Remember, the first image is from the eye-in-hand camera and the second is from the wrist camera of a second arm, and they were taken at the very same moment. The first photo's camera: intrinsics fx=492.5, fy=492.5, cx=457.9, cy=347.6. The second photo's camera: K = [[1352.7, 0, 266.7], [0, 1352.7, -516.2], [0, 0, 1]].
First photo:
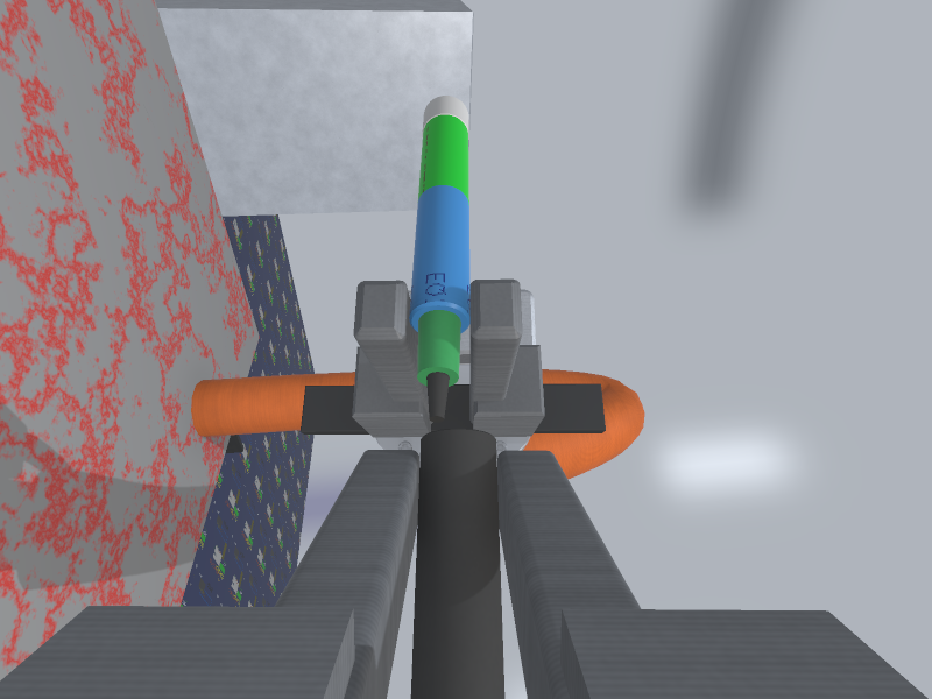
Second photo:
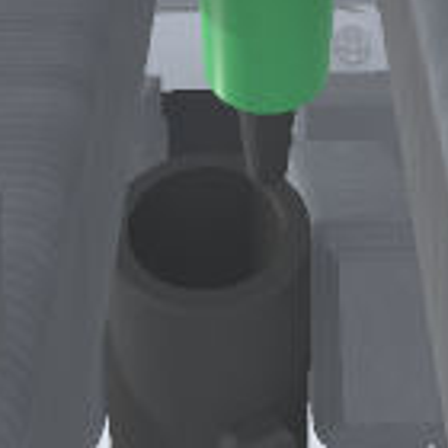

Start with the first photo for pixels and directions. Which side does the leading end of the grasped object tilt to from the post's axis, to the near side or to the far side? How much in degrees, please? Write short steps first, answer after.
If it were straight, the grasped object would be seen about 67° from end-on
It's seen about 73° from end-on
Its tail end leans 73 - 67 = 6° to the far side, so its leading end points to the near side
Final answer: Near side, 6 degrees

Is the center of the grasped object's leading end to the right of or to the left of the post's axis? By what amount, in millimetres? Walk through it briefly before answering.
Leading end at (458, 439), post at (436, 419)
Gap along the axis ≈ 3.4 mm
Pushed straight on, it lands at (458, 422)
Its miss has a component of 21.9 px right
Scale that way ≈ 5.37 px/mm
Offset = 21.9 / 5.37 = 4.1 mm
Final answer: Right, 4.1 mm

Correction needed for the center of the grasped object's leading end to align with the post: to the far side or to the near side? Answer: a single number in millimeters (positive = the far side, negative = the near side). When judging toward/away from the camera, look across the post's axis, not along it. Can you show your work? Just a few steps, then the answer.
The first photo: leading end at (458, 439), post at (436, 419)
The second photo: leading end at (206, 225), post at (267, 168)
Let g be the gap along the axis, d the offset away from the first photo's camera, and s the offset to the right in the first photo
s ≈ 4.1 mm
In the first photo it looks 3.6 mm out along the axis: 0.9 g + 0.43 d - 0.01 s = 3.6
In the second photo it looks 3.4 mm out along the axis: 0.67 g + 0.74 d + 0.04 s = 3.4
Solving: g = 3.4 mm, d = 1.3 mm
Final answer: -1.3
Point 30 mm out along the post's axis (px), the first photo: (431, 600)
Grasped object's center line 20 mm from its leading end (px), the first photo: (458, 557)
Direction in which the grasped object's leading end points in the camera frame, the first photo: [0.00, -0.89, 0.46]
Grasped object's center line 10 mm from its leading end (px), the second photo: (208, 346)
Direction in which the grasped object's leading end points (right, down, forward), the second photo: [0.00, -0.97, -0.25]
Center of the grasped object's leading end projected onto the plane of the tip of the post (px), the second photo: (206, 187)
